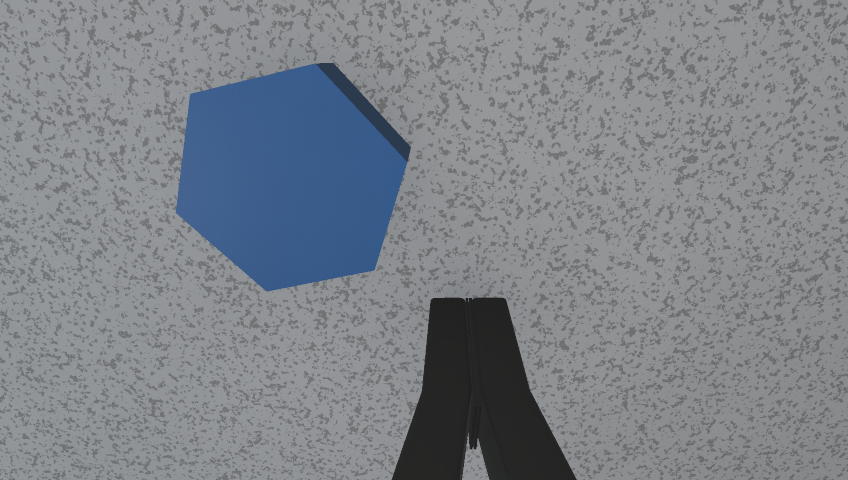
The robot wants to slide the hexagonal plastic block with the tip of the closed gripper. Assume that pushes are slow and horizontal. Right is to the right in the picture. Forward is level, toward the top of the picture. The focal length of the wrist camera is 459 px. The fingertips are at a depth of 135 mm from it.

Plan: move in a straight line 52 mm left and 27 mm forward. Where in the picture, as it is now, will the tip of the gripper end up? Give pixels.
[282, 236]

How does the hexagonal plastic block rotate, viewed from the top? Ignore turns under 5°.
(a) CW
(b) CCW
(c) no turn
a
